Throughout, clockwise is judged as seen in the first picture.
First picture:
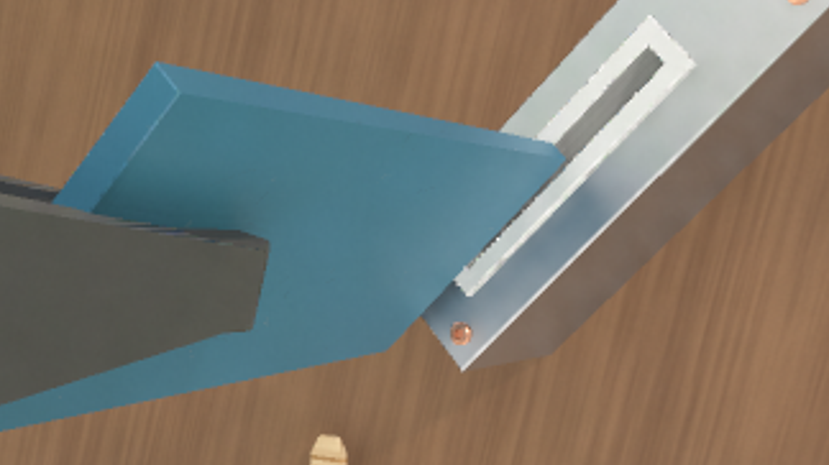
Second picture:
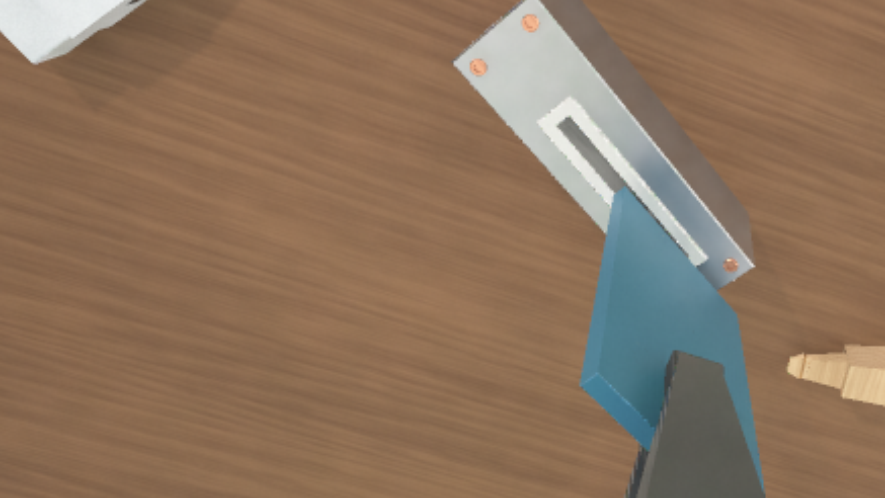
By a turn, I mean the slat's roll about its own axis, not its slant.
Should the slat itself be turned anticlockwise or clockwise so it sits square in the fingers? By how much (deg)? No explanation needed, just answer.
32° anticlockwise

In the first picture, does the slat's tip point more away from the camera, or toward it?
Away
